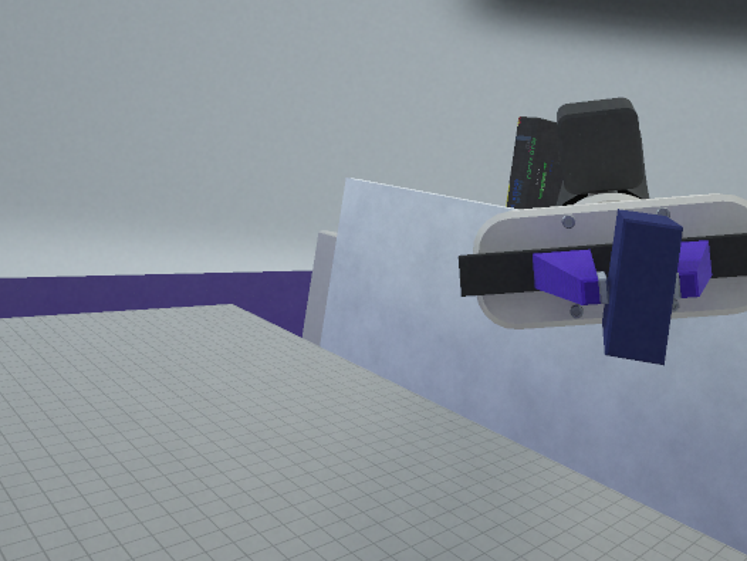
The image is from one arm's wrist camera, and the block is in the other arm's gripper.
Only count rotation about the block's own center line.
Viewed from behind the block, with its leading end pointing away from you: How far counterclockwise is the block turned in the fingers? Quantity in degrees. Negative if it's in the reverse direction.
13
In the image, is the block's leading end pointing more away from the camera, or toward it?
toward
